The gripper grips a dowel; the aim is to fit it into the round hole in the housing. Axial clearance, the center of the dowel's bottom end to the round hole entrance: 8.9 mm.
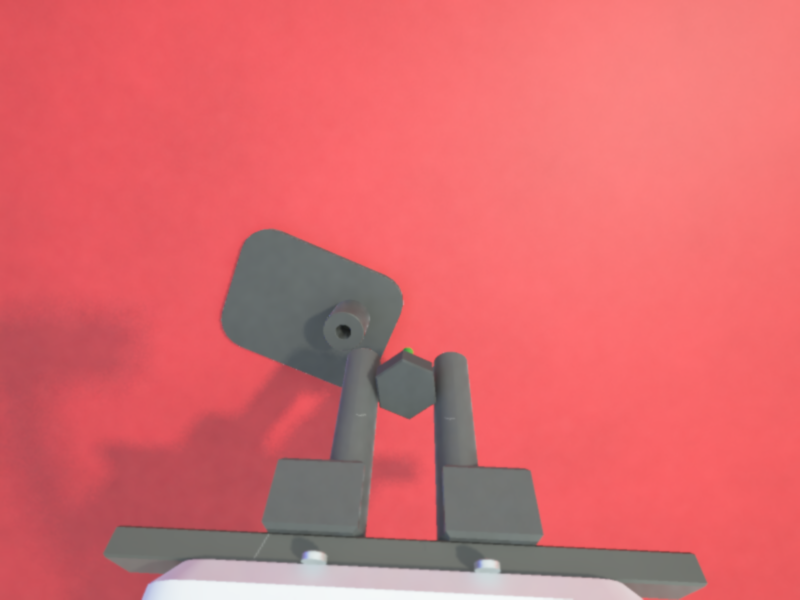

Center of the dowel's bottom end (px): (407, 352)
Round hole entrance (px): (343, 332)
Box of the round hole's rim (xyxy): [335, 324, 351, 339]
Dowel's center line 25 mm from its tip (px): (406, 385)
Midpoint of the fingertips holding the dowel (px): (407, 363)
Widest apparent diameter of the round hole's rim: 16 px
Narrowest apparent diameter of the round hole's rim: 15 px
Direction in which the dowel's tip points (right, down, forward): [0.04, -0.24, 0.97]
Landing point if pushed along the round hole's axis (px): (408, 343)
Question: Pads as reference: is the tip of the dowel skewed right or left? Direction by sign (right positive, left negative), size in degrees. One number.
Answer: 0
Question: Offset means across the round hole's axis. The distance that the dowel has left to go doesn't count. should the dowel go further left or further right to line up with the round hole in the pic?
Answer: further left
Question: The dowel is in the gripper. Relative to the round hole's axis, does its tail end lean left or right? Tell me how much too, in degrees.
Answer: Right, 1°
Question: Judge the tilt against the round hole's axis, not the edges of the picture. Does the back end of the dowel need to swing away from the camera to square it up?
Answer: Yes
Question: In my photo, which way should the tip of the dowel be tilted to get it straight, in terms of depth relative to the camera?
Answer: Toward the camera
